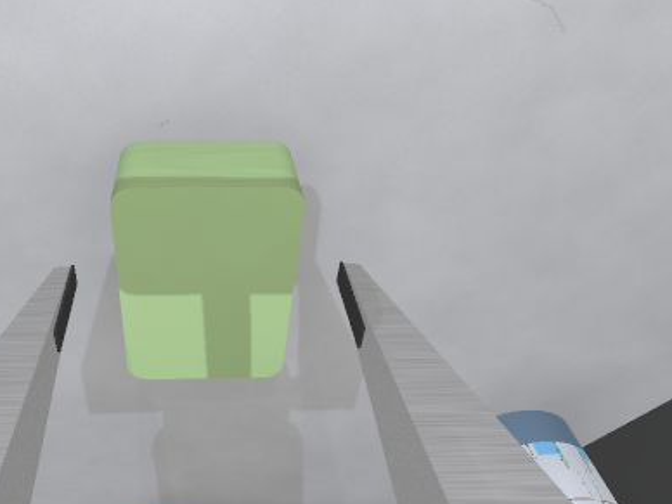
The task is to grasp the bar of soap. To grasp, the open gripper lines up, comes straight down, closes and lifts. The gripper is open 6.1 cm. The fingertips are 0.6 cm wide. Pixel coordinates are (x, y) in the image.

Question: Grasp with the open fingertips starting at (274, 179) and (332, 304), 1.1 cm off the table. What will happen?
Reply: A finger hits the bar of soap on the way in.
